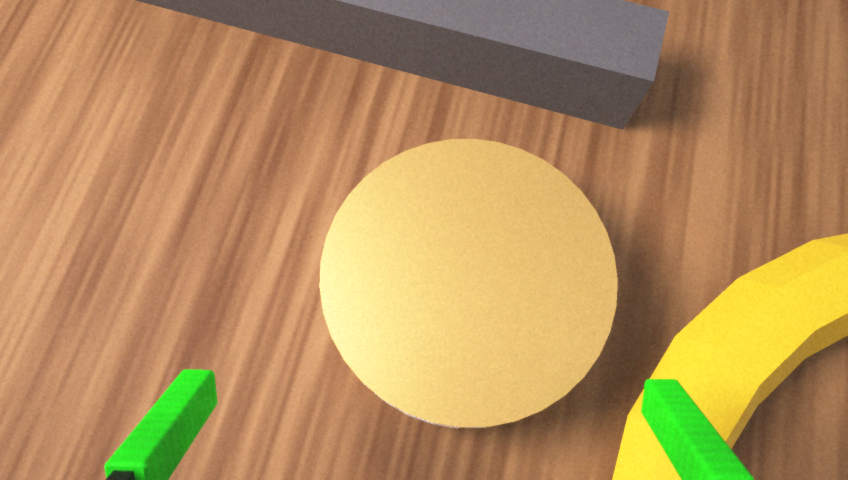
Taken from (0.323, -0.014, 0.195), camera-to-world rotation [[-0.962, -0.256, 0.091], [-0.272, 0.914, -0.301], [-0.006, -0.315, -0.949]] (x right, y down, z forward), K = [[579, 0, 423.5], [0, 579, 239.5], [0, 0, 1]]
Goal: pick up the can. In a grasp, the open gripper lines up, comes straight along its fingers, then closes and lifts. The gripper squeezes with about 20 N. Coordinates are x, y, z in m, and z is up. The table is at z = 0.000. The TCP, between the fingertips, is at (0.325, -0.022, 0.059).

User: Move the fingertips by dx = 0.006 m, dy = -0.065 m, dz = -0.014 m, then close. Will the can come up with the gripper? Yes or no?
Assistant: No
